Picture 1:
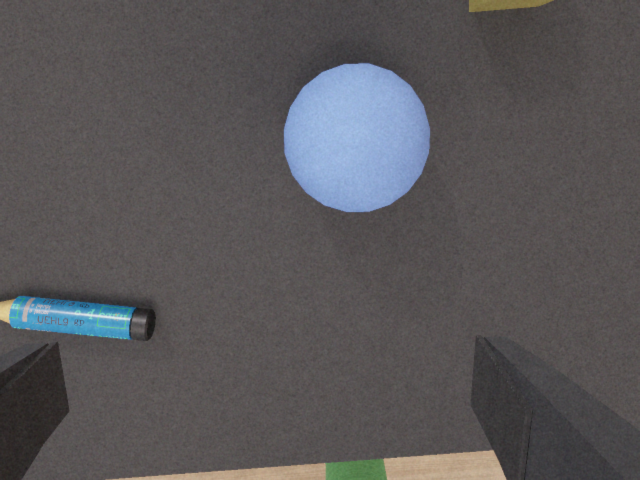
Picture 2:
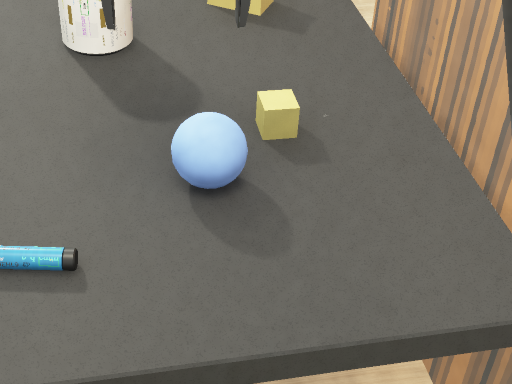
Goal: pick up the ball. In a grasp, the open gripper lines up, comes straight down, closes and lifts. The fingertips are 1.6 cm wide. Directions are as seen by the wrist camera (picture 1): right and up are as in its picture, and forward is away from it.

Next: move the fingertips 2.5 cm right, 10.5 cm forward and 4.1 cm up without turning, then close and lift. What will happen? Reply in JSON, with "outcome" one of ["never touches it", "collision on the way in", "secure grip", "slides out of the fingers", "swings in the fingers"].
{"outcome": "slides out of the fingers"}
